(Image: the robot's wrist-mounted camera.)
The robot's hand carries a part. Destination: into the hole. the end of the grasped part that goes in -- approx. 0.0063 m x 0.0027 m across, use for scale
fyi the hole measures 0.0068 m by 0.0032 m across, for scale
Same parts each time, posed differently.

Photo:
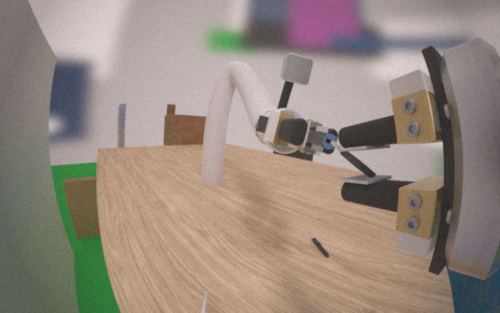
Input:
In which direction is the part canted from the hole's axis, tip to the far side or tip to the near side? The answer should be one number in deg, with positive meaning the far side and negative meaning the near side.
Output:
1
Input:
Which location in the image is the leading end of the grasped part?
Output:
(331, 141)

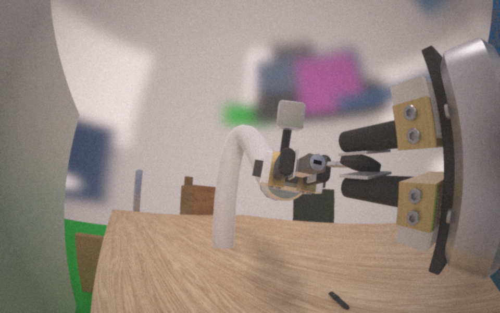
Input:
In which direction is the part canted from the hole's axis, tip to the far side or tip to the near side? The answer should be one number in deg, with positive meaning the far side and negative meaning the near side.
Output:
-6
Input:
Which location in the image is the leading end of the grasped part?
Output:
(327, 164)

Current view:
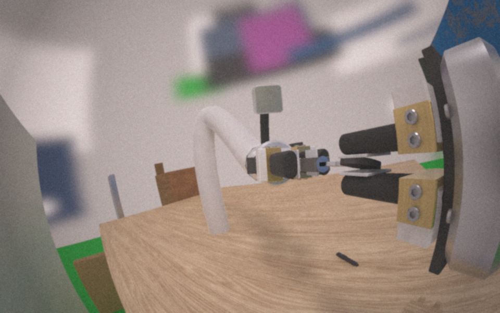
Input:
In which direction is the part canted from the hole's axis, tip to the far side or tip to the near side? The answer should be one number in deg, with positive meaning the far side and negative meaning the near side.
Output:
0
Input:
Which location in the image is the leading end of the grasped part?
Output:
(327, 164)
